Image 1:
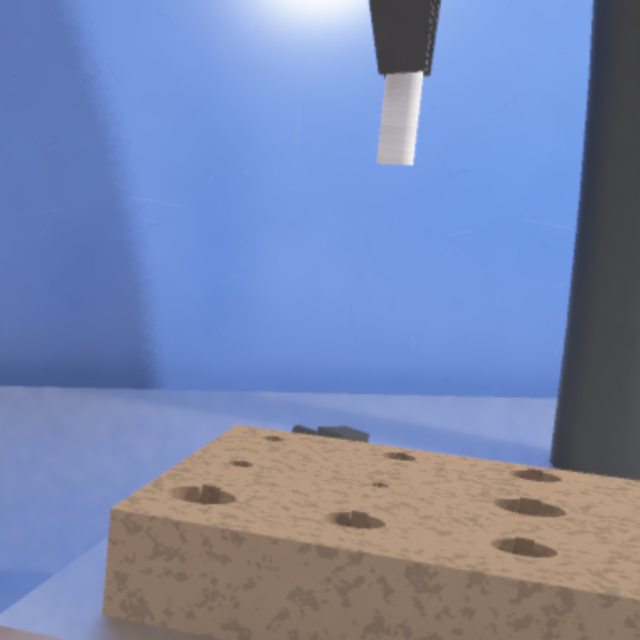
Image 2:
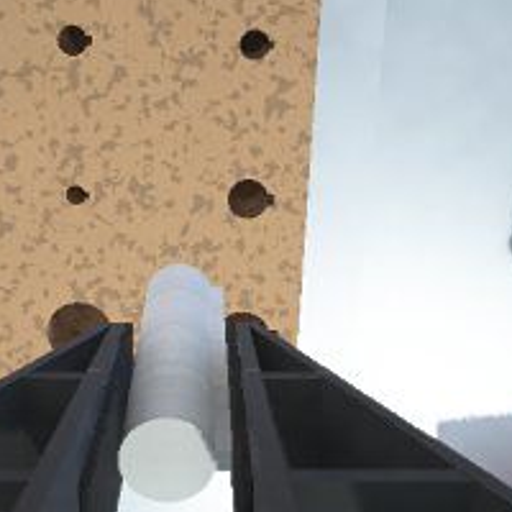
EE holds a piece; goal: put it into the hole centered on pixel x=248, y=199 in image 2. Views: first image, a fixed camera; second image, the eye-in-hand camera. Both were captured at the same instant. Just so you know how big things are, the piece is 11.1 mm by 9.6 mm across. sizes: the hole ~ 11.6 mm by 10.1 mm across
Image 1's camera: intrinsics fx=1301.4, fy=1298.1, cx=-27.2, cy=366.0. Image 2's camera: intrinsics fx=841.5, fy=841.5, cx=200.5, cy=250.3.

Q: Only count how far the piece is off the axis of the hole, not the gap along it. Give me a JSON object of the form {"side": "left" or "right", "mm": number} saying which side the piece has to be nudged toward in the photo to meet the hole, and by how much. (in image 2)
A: {"side": "right", "mm": 14.5}
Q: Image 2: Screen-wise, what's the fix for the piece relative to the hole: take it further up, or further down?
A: Take it further down on the screen.
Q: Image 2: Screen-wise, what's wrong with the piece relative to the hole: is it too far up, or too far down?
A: It's too far up on the screen.
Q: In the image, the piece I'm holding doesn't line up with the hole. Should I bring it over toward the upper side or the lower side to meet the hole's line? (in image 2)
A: lower
